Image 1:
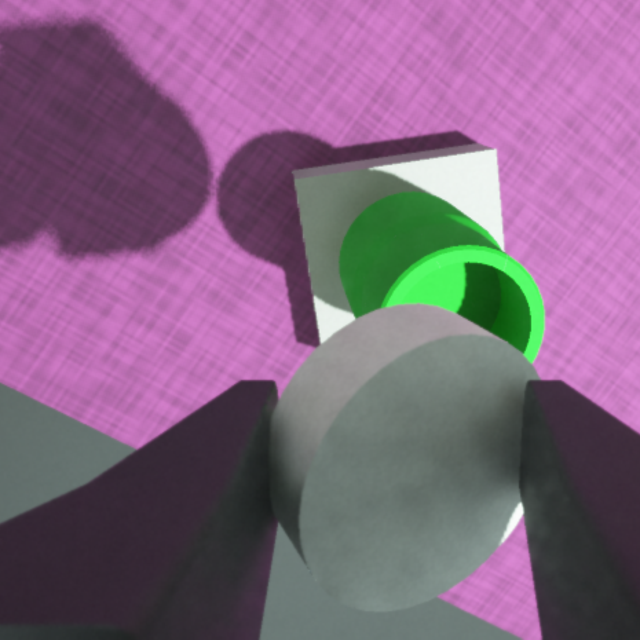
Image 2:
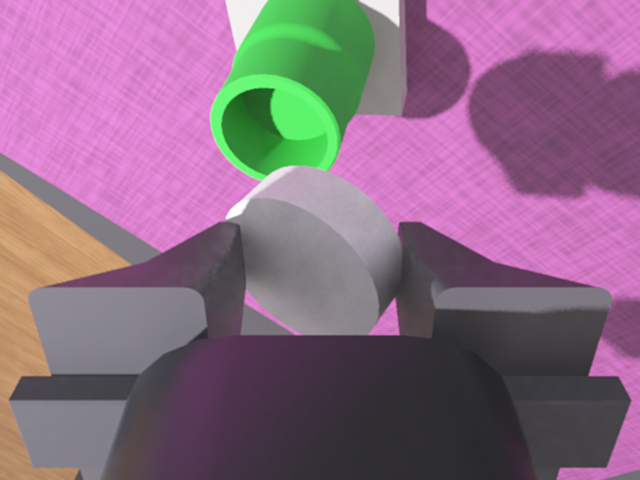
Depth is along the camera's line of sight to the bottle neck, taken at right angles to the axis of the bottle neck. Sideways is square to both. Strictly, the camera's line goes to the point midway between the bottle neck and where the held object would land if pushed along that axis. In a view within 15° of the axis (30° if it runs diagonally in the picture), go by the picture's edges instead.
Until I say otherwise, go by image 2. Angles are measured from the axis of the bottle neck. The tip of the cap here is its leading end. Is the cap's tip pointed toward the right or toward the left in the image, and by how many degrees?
Toward the right, 19°

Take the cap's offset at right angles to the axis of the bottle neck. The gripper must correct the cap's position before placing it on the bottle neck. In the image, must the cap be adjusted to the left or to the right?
To the left
